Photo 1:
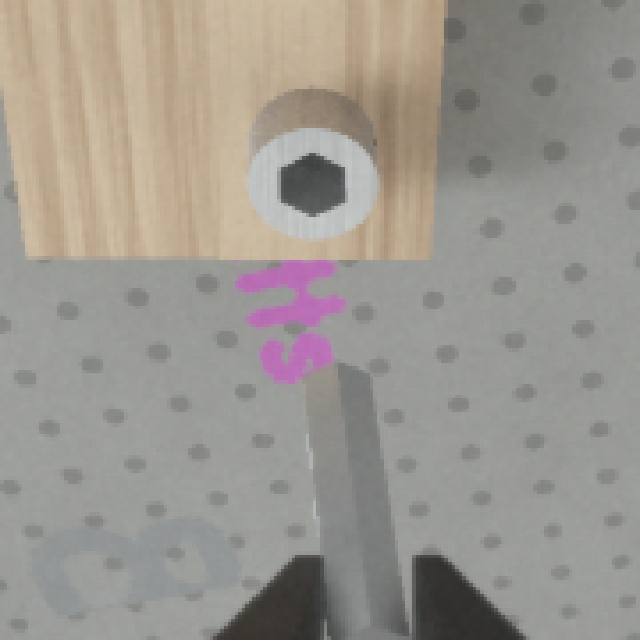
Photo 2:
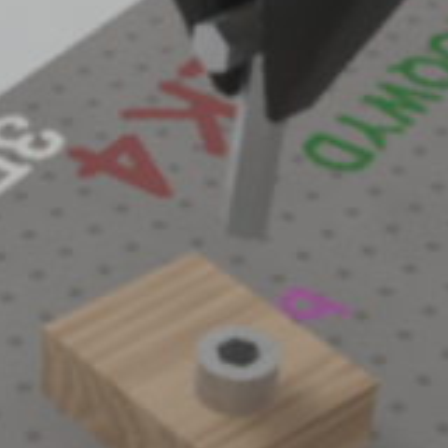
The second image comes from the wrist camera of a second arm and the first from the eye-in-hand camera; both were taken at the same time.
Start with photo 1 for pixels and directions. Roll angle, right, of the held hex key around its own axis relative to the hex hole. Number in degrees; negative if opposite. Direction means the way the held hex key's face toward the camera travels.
-1

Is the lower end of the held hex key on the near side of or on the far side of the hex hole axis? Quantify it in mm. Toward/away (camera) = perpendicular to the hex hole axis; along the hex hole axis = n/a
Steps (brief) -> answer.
Photo 1: tip at (336, 387), hex hole at (313, 185)
Photo 2: tip at (242, 228), hex hole at (238, 352)
Let g be the gap along the axis, d the offset away from photo 1's camera, and s the offset to the right in photo 1
s ≈ 1.7 mm
In photo 1 it looks 16.9 mm out along the axis: 0.55 g + 0.84 d - 0.01 s = 16.9
In photo 2 it looks 17.0 mm out along the axis: 0.77 g - 0.47 d - 0.42 s = 17.0
Solving: g = 25.2 mm, d = 3.6 mm
=> 3.6 mm to the far side

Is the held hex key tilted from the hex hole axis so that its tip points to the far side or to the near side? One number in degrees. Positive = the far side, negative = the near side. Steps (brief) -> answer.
Tip at (336, 387)
20 mm back along its center line: (357, 554)
If it were straight, that would be at (340, 555)
The difference has a component of 0.1 px to the far side
At about 9.01 px/mm, that's 0.1 / 9.01 = 0.0 mm
Its back end leans asin(0.0 / 20) = 0° that way
=> 0

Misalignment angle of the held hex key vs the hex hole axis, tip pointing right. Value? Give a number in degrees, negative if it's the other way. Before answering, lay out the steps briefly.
Tip at (336, 387)
20 mm back along its center line: (357, 554)
If it were straight, that would be at (340, 555)
The difference has a component of 17.2 px right
At about 12.97 px/mm, that's 17.2 / 12.97 = 1.3 mm
Its back end leans asin(1.3 / 20) = 4° that way, so its tip points left
=> -4
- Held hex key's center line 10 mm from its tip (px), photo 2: (252, 169)
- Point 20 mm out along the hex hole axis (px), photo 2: (250, 242)
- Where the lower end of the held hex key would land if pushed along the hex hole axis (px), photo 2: (228, 368)
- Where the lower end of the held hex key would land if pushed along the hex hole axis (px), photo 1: (331, 218)
